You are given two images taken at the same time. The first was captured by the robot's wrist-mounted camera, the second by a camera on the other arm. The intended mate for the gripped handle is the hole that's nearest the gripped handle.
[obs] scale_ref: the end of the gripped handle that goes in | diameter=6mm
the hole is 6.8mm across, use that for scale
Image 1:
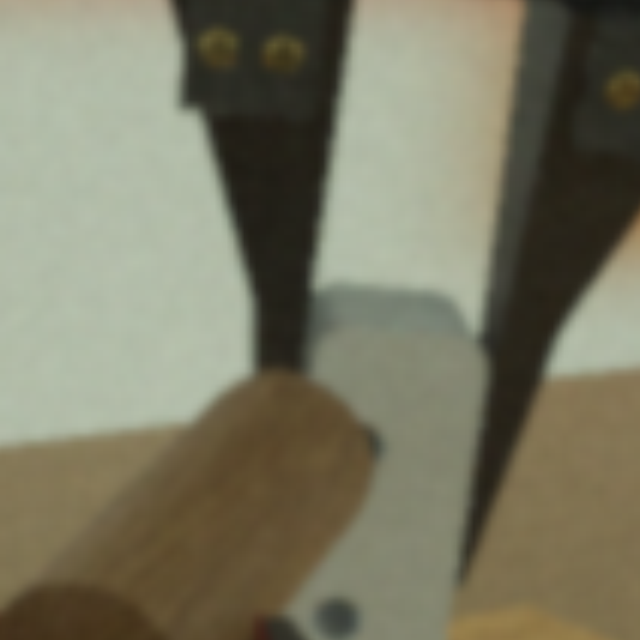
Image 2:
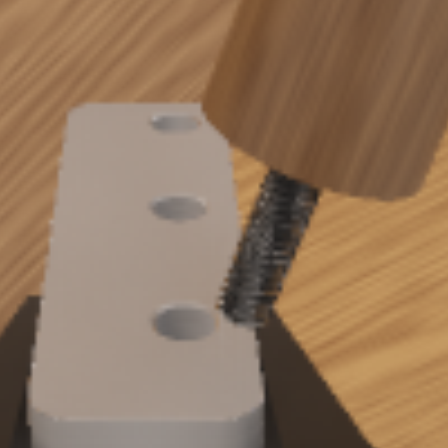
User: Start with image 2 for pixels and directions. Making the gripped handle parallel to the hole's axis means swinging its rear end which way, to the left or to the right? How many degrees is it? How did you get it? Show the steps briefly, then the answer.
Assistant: Leading end at x=240, y=313
30 mm back along its center line: x=347, y=51
If it were straight, that would be at x=250, y=40
The difference has a component of 98.3 px to the right
At about 10.7 px/mm, that's 98.3 / 10.7 = 9.2 mm
Its rear end leans asin(9.2 / 30) = 18° that way, so its leading end points to the left
=> left, 18 degrees
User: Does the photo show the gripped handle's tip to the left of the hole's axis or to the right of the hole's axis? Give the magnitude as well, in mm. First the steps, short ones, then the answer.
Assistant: Leading end at x=240, y=313, hole at x=184, y=320
Gap along the axis ≈ 5.2 mm
Pushed straight in, it lands at x=239, y=355
Its miss has a component of 55.2 px to the right
Scale that way ≈ 9.36 px/mm
Offset = 55.2 / 9.36 = 5.9 mm
=> right, 5.9 mm
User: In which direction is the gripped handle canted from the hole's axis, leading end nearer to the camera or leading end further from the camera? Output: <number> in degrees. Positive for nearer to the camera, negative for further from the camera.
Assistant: 3
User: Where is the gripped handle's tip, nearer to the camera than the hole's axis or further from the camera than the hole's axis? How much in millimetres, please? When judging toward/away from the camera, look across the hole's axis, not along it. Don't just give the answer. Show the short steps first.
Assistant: Image 2: leading end at x=240, y=313, hole at x=184, y=320
Image 1: leading end at x=326, y=411, hole at x=358, y=448
Let g be the gap along the axis, d the offset away from image 2's camera, and s the offset to the right in image 2
s ≈ 5.9 mm
In image 2 it looks 0.9 mm out along the axis: 0.84 g + 0.55 d - 0.01 s = 0.9
In image 1 it looks -5.7 mm out along the axis: 0.34 g + 0.87 d - 0.35 s = -5.7
Solving: g = 5.2 mm, d = -6.2 mm
=> nearer, 6.2 mm
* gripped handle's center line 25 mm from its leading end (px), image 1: x=272, y=472
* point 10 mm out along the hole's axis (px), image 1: x=363, y=474
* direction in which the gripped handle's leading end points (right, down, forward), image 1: [0.32, -0.25, 0.91]
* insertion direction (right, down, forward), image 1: [0.02, -0.27, 0.96]
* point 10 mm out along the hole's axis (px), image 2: x=186, y=240
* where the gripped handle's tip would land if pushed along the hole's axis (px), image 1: x=324, y=399
